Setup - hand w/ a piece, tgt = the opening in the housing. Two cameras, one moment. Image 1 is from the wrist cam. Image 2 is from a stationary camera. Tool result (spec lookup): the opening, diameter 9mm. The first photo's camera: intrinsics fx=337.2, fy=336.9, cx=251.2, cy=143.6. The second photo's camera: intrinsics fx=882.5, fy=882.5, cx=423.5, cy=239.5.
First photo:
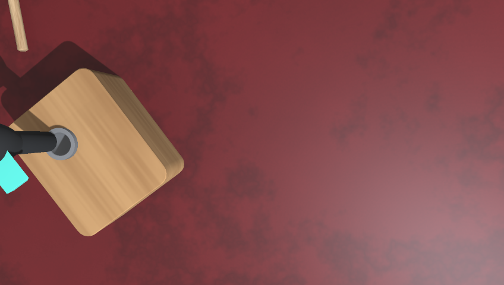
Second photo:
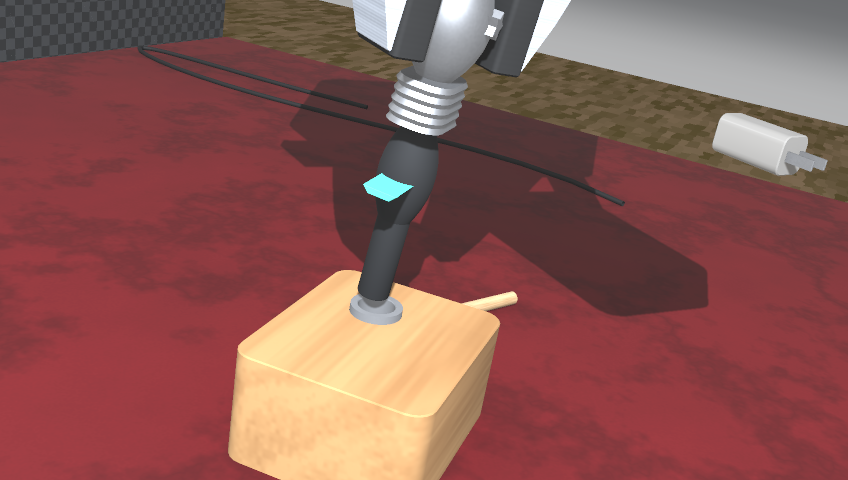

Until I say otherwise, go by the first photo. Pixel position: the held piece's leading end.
[47, 141]
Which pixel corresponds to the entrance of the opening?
[59, 144]
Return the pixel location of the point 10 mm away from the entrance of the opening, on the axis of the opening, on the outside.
[41, 146]
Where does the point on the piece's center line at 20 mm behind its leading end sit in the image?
[12, 142]
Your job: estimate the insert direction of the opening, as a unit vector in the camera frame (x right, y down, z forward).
[0.07, -0.09, 0.99]
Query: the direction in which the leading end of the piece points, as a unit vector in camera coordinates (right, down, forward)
[-0.03, -0.03, 1.00]
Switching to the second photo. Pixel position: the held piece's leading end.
[372, 292]
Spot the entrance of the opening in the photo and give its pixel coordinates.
[376, 304]
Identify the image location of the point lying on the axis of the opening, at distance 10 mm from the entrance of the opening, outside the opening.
[382, 267]
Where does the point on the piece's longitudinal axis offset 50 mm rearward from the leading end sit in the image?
[427, 99]
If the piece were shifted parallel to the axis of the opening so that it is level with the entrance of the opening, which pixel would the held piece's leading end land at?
[372, 296]
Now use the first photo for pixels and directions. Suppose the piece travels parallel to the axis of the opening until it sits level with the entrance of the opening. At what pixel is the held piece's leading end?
[48, 141]
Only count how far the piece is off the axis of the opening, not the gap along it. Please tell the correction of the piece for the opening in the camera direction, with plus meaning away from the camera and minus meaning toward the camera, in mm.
-3.9 mm
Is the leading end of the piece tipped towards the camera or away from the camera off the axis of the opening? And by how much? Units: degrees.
Away, 6°
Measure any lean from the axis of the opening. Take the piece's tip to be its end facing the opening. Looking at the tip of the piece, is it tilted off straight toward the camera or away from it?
Away
